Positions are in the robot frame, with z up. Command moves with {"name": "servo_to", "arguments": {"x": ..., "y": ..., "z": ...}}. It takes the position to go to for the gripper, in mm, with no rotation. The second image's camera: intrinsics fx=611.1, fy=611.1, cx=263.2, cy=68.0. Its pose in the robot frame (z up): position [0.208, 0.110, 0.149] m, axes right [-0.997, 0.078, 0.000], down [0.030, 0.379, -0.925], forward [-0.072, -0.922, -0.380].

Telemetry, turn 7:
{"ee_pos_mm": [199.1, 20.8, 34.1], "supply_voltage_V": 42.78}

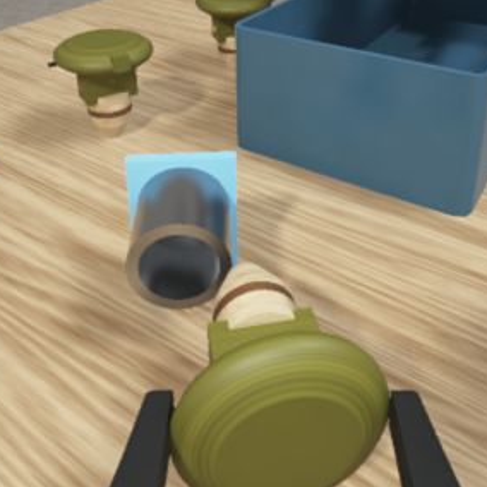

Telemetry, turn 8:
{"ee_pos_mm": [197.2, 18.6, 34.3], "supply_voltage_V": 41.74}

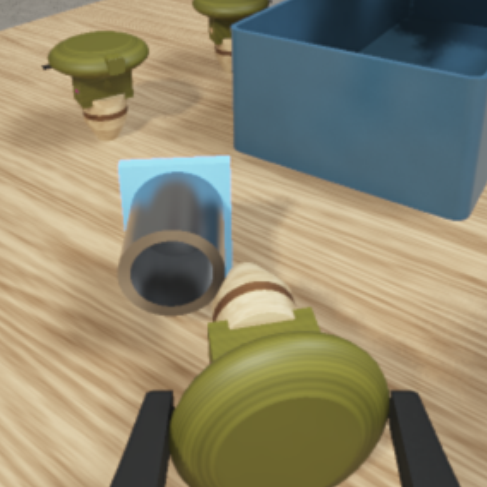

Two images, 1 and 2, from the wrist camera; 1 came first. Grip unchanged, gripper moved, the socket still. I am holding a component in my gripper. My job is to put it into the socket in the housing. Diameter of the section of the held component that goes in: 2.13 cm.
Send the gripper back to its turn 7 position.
{"name": "servo_to", "arguments": {"x": 199.1, "y": 20.8, "z": 34.1}}

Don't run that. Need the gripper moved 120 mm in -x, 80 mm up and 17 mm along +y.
{"name": "servo_to", "arguments": {"x": 77.2, "y": 35.6, "z": 114.3}}
